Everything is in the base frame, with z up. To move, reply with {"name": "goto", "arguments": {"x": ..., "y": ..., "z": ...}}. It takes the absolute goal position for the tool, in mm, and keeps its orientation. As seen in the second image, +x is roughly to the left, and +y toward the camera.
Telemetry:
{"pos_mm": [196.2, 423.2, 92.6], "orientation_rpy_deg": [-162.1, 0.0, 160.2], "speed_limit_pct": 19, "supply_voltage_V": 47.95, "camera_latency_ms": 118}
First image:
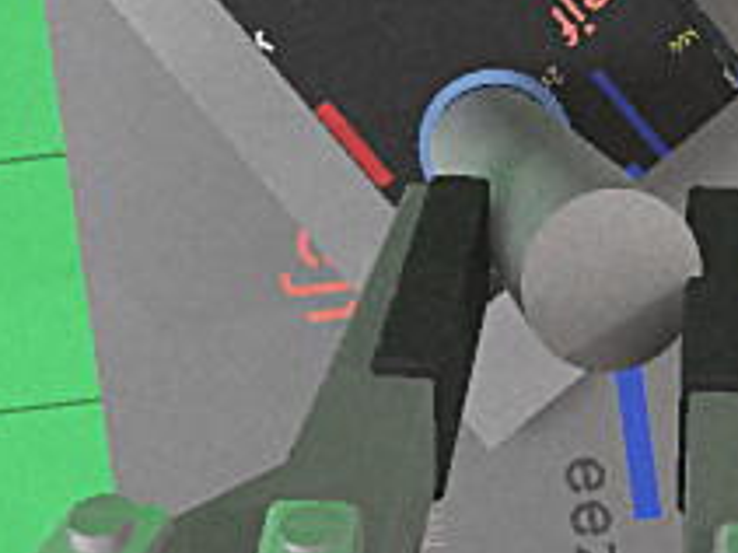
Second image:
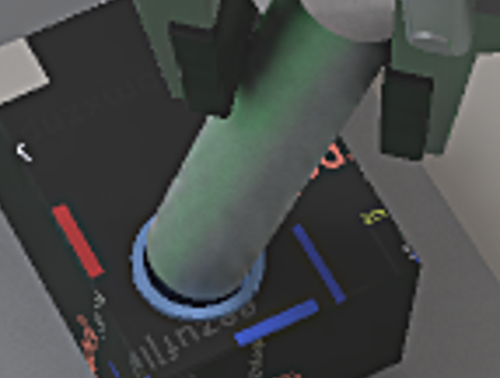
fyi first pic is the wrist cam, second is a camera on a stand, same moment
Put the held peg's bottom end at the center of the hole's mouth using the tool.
{"name": "goto", "arguments": {"x": 196.2, "y": 423.3, "z": 90.2}}

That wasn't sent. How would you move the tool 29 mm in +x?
{"name": "goto", "arguments": {"x": 225.2, "y": 423.2, "z": 92.6}}
